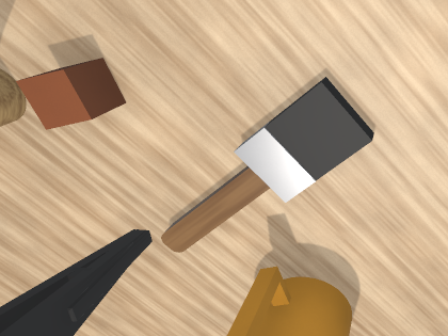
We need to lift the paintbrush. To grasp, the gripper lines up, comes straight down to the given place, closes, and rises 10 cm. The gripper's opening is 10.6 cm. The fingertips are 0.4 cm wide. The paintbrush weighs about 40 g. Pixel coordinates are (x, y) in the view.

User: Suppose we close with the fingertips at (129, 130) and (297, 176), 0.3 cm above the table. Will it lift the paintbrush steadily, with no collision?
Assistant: No.
